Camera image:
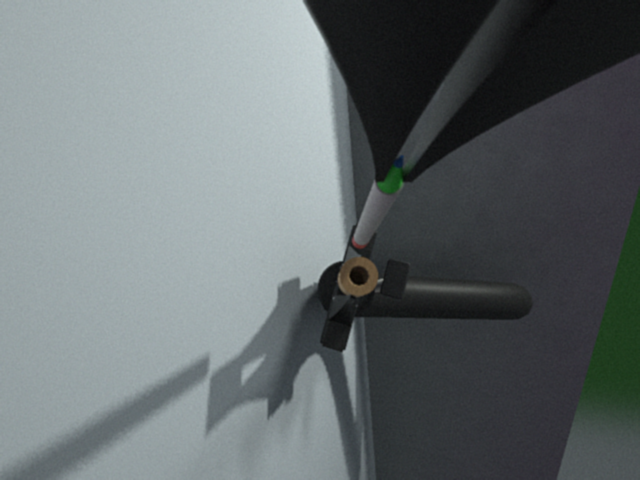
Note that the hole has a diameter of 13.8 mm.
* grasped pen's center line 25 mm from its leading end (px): (363, 233)
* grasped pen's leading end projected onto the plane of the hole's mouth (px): (359, 242)
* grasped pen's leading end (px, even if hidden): (359, 241)
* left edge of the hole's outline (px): (349, 275)
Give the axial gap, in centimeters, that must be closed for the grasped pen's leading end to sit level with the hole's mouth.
Hard to tell from nearly end-on: roughly 0.00 to 1.30 cm. A look from the side would help.
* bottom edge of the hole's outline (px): (359, 285)
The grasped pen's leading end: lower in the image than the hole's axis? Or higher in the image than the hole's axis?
higher
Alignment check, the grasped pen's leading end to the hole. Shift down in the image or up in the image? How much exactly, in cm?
2.40 cm down
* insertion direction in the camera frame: [0.02, 0.19, 0.98]
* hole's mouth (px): (358, 275)
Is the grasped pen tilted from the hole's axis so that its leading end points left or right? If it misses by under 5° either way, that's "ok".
ok
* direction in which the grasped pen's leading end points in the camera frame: [0.02, 0.19, 0.98]
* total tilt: 0°
